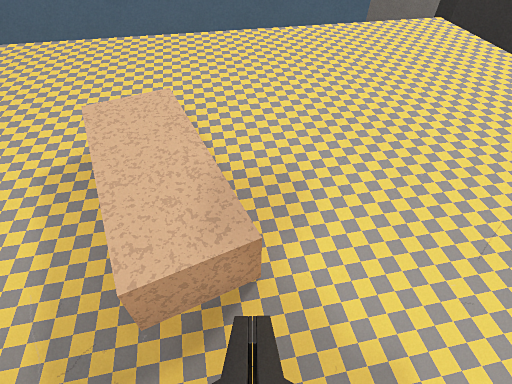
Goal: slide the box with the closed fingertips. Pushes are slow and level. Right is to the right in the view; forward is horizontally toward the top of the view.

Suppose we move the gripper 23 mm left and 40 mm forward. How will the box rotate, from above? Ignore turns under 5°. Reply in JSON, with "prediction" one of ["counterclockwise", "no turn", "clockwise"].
{"prediction": "no turn"}

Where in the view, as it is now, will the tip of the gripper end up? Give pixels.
[203, 248]

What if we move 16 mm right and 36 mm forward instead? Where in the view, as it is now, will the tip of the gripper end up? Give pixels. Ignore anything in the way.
[288, 255]

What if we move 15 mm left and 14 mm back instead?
[208, 377]

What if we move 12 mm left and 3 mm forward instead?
[220, 328]
